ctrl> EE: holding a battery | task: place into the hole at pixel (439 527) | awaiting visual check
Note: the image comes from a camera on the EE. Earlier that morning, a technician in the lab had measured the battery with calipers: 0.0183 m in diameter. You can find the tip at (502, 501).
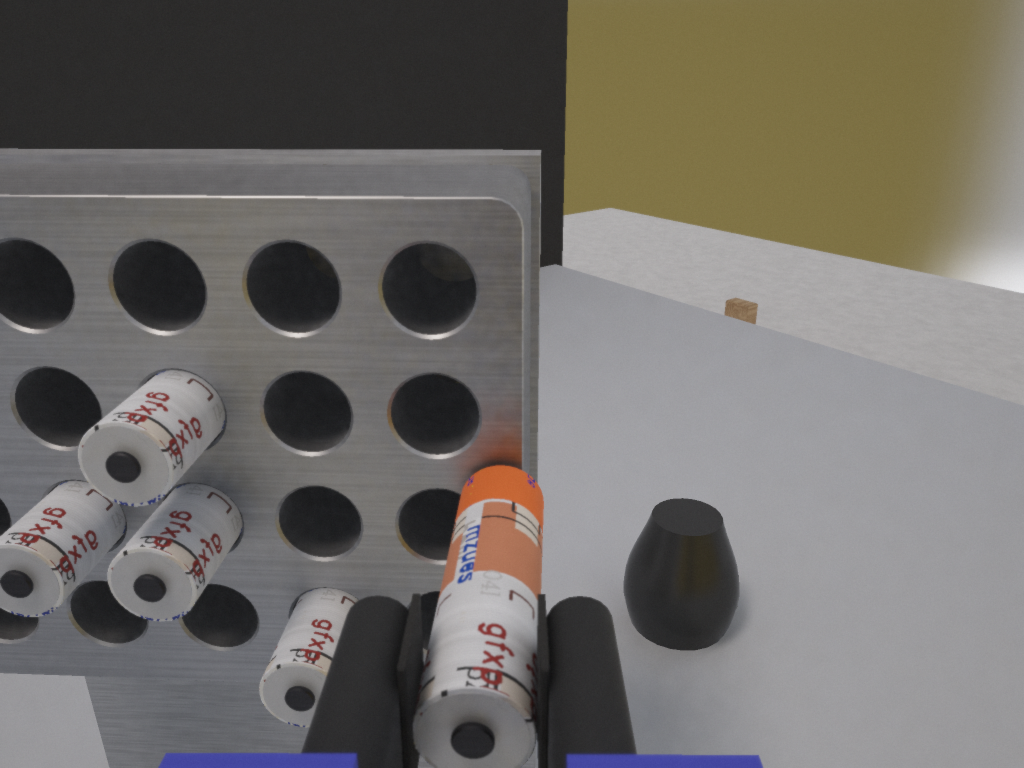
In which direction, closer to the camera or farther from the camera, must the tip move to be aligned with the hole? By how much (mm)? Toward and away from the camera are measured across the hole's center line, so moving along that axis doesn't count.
10.6 mm farther
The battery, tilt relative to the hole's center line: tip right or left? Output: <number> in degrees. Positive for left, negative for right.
0
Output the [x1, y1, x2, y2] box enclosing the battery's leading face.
[461, 464, 543, 536]
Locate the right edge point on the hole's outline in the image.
(480, 534)
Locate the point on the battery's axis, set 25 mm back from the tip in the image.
(493, 570)
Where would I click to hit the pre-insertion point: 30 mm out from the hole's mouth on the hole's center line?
(418, 614)
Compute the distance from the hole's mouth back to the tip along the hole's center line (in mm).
1.4
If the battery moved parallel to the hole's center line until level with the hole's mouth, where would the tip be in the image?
(502, 497)
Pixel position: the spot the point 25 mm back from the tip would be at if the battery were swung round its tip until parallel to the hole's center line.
(493, 569)
